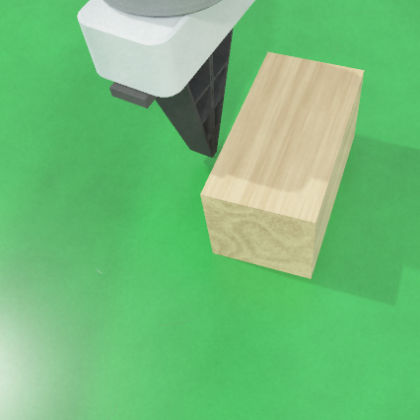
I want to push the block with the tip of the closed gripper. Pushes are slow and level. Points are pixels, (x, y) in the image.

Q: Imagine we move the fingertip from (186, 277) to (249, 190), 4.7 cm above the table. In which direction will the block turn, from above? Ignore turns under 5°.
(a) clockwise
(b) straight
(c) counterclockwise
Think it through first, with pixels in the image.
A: In the image, it goes mostly up.
The center of mass is at (288, 161). Projected to the push's height, it's at (288, 137).
The push's line passes through the center of mass.
Pushing up, through the center of mass, slides it with almost no turn.
Answer: b
